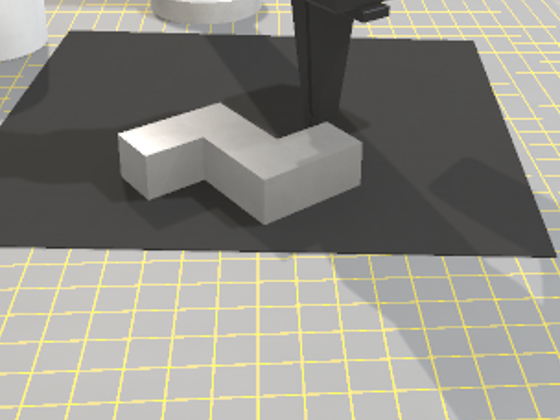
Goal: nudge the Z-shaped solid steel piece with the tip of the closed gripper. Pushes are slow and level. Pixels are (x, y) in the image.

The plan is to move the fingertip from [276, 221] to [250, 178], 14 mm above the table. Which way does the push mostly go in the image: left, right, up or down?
up

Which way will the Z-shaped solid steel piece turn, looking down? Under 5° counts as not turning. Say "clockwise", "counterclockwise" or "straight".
straight
